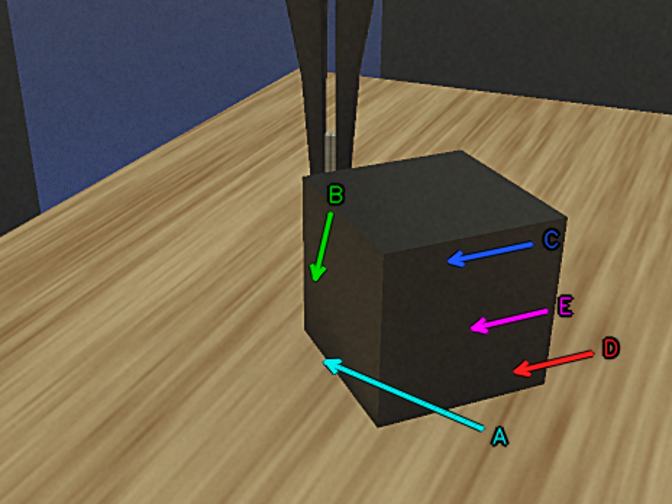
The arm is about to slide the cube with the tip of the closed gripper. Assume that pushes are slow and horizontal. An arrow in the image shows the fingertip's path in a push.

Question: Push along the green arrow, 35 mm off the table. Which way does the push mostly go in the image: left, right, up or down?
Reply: down

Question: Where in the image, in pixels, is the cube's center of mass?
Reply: [422, 279]

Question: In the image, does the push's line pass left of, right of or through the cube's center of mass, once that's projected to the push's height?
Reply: Left of it

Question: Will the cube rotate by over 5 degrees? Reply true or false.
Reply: true
